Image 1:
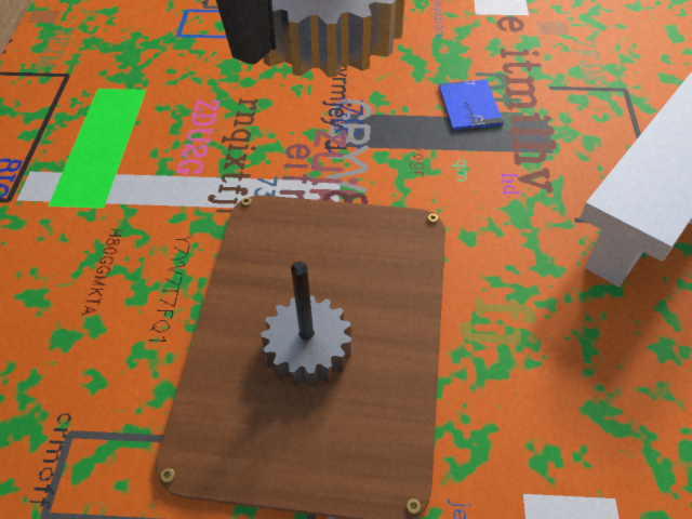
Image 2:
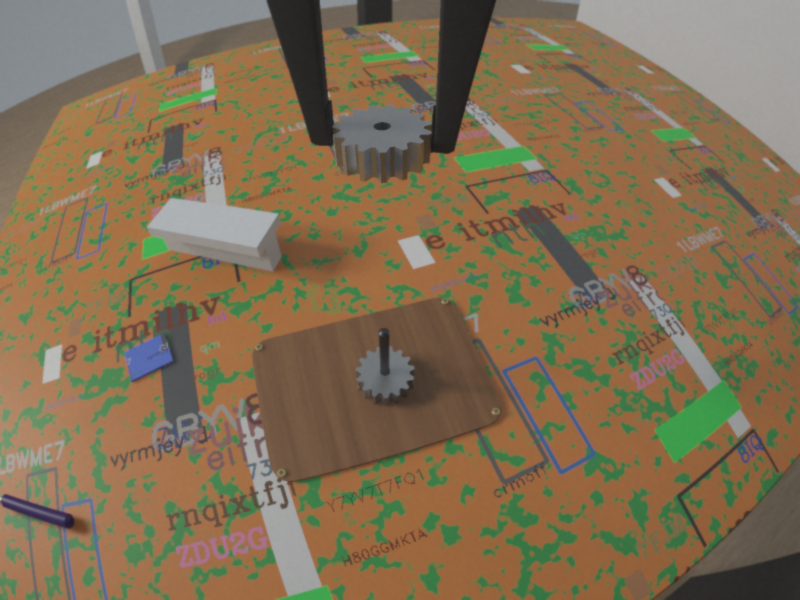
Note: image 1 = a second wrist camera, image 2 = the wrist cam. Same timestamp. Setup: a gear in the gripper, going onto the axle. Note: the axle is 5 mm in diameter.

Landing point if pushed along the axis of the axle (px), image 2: (385, 309)
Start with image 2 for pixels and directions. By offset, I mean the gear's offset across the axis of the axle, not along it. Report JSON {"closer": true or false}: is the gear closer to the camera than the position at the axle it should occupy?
{"closer": false}
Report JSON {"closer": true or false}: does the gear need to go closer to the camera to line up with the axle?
{"closer": true}
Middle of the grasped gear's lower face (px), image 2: (382, 155)
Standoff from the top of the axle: 86.0 mm
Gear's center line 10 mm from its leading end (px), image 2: (382, 129)
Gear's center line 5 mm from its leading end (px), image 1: (322, 4)
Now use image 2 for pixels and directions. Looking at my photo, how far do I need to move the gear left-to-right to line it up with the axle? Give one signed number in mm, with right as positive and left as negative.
-0.8 mm
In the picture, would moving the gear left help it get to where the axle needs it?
Yes
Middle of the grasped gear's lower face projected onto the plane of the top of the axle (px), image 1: (334, 279)
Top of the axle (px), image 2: (383, 330)
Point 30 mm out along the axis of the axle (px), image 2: (382, 289)
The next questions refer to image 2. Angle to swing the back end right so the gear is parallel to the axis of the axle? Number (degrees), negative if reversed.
+0.9
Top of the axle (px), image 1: (298, 265)
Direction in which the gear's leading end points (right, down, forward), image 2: [0.00, 0.61, 0.79]
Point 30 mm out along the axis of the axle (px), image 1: (291, 198)
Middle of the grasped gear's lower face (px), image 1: (322, 27)
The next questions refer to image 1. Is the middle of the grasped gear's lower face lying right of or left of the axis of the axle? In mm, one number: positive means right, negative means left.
+10.2
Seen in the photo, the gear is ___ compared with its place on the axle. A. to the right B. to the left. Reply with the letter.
A
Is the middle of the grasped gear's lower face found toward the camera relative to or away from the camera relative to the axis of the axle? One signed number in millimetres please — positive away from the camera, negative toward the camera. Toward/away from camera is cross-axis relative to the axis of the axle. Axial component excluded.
-6.3
